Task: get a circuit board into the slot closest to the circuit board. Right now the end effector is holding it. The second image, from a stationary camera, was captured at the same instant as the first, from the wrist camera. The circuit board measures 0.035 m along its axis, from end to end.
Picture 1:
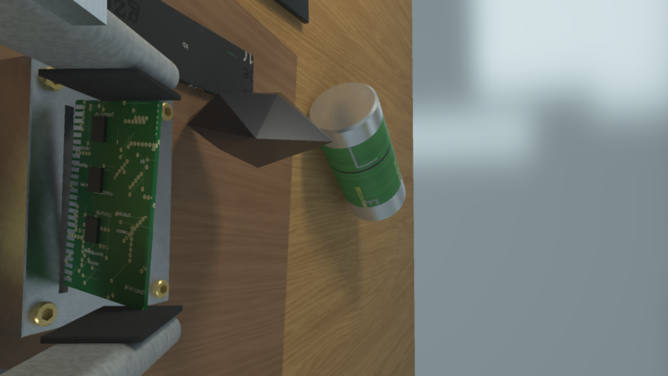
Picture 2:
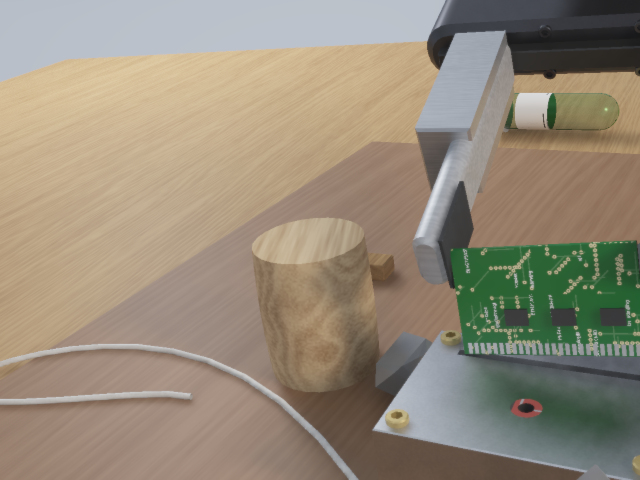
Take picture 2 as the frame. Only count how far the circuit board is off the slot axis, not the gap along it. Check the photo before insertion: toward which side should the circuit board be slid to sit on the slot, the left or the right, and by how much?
The left, 1.8 mm
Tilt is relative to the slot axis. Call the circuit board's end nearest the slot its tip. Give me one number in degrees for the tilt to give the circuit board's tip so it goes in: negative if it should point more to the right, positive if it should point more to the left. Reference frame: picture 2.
+4.8°
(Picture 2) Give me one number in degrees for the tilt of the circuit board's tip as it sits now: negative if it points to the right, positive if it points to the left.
-4.8°
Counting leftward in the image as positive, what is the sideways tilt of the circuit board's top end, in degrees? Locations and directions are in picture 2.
4.8°
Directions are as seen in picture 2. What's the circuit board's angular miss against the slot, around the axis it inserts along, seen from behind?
2.5 degrees counterclockwise
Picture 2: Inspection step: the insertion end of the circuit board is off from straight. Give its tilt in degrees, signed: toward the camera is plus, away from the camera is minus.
8.3°
